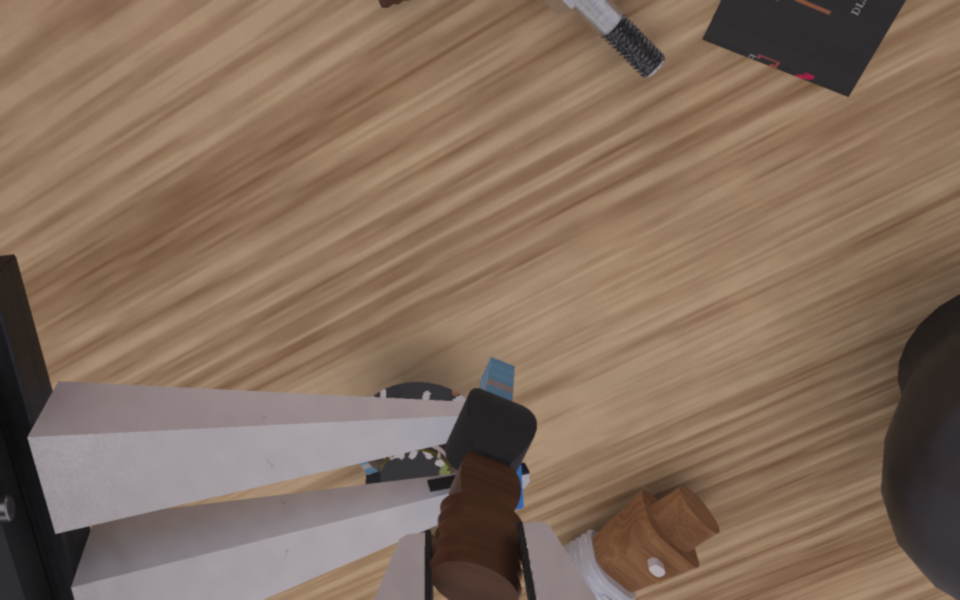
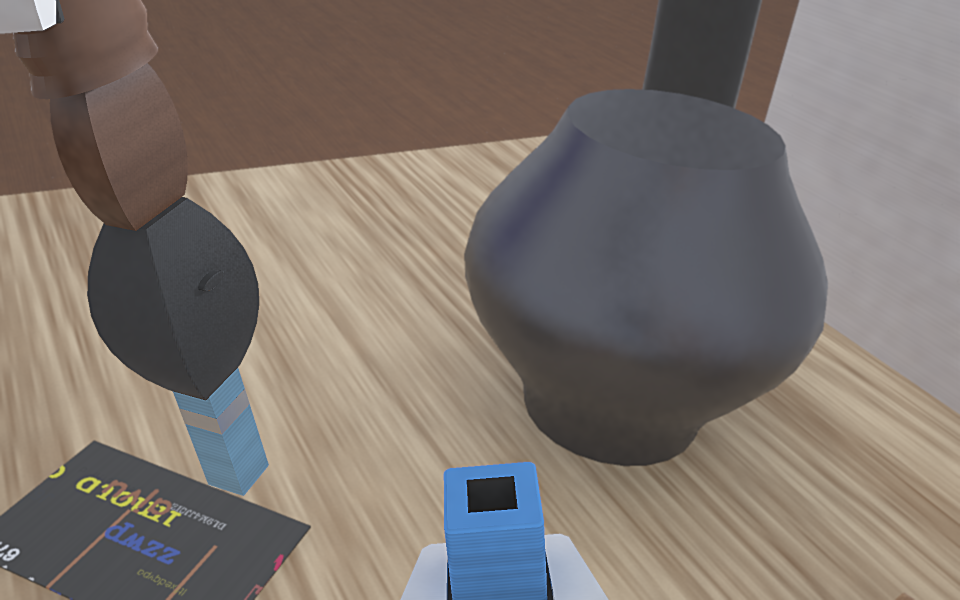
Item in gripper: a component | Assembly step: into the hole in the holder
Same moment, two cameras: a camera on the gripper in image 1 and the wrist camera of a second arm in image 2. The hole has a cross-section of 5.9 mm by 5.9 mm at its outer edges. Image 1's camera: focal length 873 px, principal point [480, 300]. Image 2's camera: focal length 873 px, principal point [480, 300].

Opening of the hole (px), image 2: [491, 494]
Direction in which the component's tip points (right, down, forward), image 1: [0.06, -0.34, 0.94]

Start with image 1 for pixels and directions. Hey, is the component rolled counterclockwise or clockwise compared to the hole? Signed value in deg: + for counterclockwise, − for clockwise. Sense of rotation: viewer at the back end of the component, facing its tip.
-27

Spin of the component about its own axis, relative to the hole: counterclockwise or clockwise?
Clockwise
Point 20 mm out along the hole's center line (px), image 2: [480, 355]

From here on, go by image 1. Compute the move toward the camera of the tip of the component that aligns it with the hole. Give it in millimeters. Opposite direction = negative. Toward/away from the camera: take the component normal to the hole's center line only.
-30.0
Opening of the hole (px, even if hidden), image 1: [496, 489]
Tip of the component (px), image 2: [239, 476]

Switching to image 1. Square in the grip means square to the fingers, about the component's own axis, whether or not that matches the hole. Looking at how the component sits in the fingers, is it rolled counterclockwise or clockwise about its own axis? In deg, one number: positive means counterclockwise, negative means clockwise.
-27
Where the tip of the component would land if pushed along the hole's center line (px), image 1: [496, 362]
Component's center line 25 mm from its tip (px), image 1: [491, 431]
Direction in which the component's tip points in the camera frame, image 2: [0.08, 0.81, 0.59]
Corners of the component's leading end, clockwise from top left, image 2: [234, 455], [269, 466], [244, 497], [208, 485]
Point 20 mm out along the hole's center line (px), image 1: [503, 545]

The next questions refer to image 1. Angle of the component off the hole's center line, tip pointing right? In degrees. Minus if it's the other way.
7

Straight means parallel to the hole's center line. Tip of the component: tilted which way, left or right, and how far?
7° to the right
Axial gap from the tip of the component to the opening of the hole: 4.3 mm
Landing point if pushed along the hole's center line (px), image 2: [246, 502]
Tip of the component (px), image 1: [497, 371]

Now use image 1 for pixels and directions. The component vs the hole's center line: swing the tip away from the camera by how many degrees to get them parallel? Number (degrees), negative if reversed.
-1

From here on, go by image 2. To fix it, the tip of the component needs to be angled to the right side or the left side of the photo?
It needs to be angled to the left side.
